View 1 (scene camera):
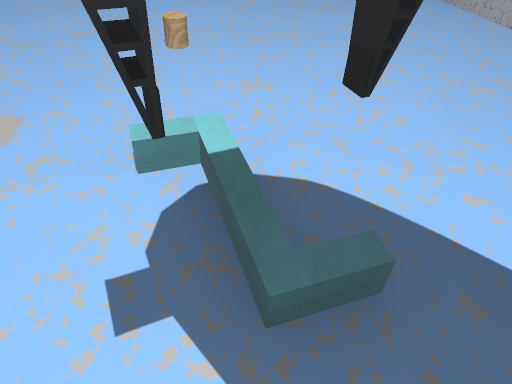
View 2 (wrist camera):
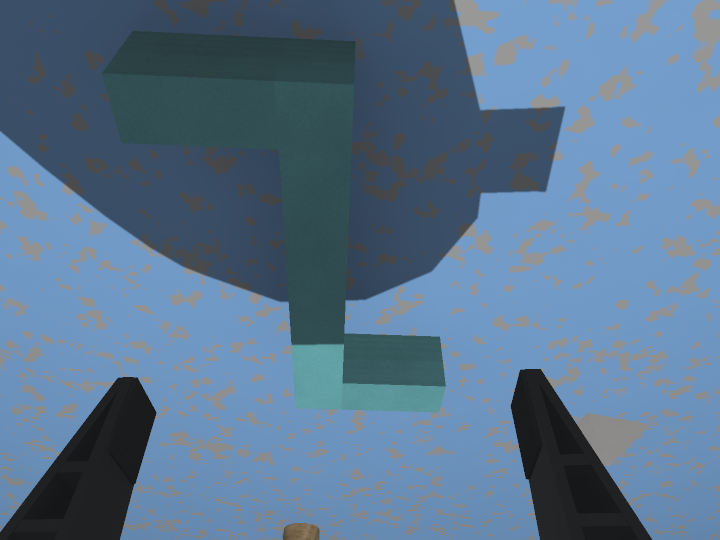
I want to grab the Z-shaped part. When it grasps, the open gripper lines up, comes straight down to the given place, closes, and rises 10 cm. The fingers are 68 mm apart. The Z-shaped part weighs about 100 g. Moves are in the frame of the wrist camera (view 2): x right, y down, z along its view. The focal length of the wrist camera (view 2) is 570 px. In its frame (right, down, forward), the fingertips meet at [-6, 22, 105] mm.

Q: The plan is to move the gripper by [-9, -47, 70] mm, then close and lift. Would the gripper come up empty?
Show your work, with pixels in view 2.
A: Open fingertips: [202, 194] and [423, 187]
Their height above the table: 15 mm
Way in: clear.
The fingers overlap it by 11 mm from their tips.
Width at the pads: 19 mm
Once gripped, the pads press on it head-on.
Weight: about 100 g
Center of mass: [319, 263], 33 mm horizontally from the middle of where it's gripped
The pads can hold that.
Answer: No.

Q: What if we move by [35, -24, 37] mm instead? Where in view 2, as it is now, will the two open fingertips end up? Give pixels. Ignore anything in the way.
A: [343, 266] and [618, 259]

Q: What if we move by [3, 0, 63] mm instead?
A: [237, 348] and [467, 343]

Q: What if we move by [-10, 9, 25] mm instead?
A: [144, 408] and [439, 403]

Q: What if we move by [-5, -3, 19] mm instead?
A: [156, 363] and [467, 357]

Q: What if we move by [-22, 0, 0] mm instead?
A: [30, 395] and [395, 388]
